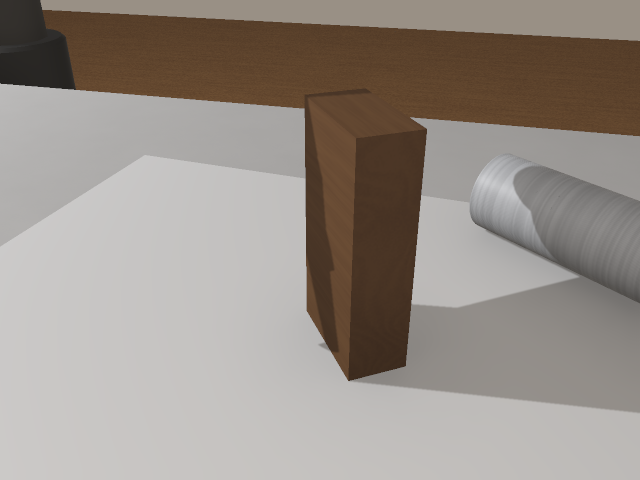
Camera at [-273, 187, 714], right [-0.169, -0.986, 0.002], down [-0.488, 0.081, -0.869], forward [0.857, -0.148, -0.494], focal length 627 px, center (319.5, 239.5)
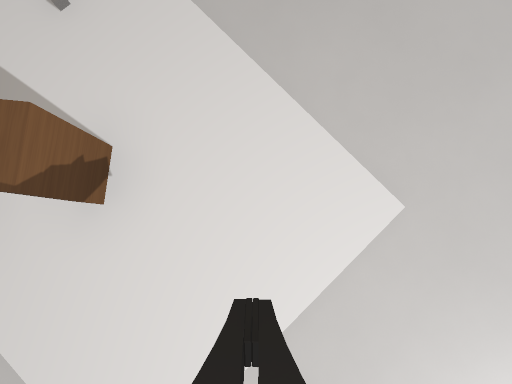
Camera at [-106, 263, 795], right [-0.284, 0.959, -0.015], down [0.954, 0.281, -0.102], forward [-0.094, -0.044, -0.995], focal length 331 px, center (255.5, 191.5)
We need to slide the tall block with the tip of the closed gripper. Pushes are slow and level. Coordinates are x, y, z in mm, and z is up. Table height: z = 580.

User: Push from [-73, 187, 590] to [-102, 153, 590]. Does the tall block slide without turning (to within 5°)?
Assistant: No
